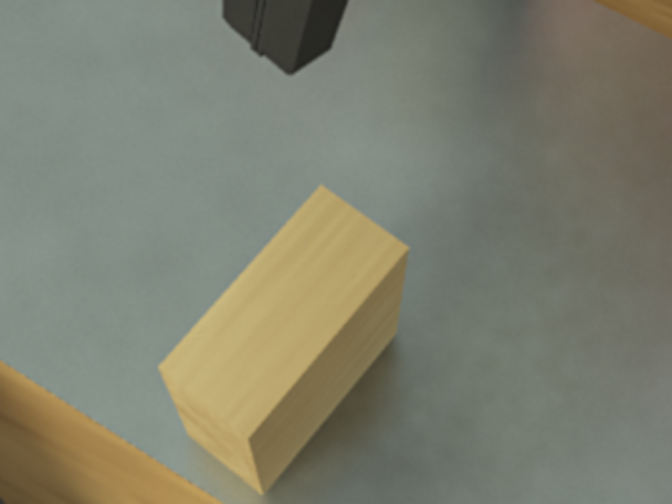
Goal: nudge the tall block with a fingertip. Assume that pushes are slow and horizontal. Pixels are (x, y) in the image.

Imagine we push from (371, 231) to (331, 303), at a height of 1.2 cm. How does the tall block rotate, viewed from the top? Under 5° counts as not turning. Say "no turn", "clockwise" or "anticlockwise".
no turn
